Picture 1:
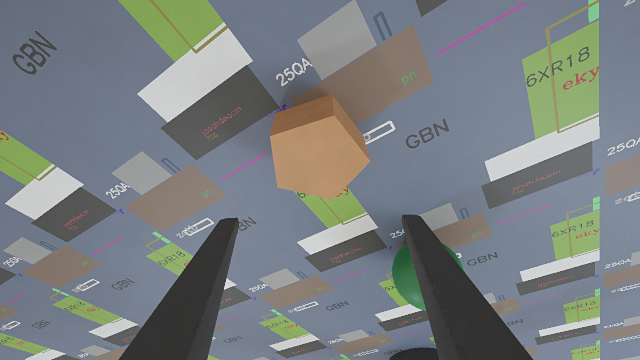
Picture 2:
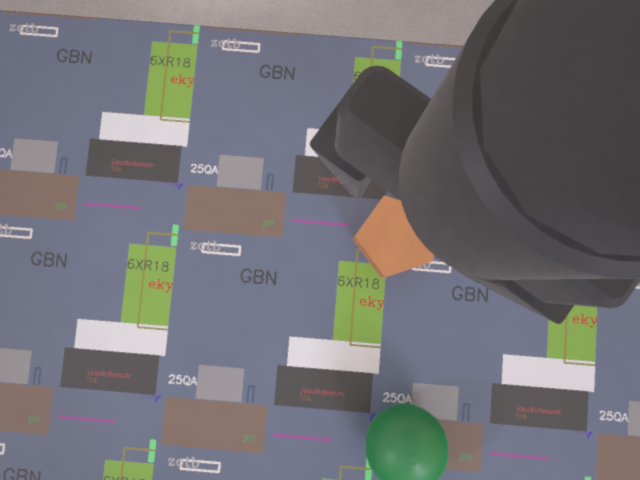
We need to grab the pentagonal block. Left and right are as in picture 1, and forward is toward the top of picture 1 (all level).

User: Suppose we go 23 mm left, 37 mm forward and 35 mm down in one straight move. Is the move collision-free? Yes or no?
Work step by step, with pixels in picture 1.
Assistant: Path of the gripper's tip: (320, 219) to (272, 115)
Height above the table: 76 mm to 41 mm
Nothing is in the way.
Answer: Yes
